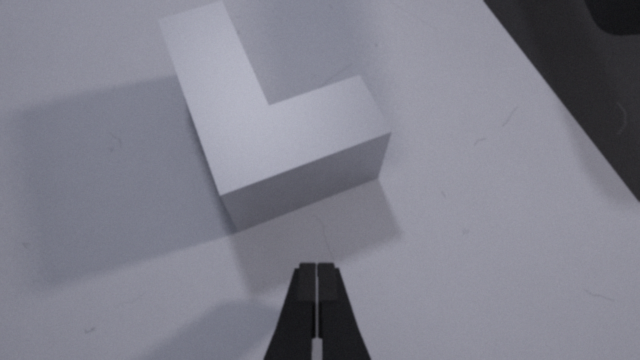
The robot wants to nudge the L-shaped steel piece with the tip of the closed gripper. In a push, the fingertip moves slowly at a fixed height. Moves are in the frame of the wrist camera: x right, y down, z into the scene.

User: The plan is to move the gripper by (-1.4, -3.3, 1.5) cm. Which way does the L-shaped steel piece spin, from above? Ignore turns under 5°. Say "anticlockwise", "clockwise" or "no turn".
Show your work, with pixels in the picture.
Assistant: The push goes from (316, 279) to (277, 176).
In the picture, it goes mostly up.
The center of mass is at (259, 124). Projected to the push's height, it's at (261, 133).
The push's line passes through the center of mass.
Pushing up, through the center of mass, slides it with almost no turn.
Answer: no turn
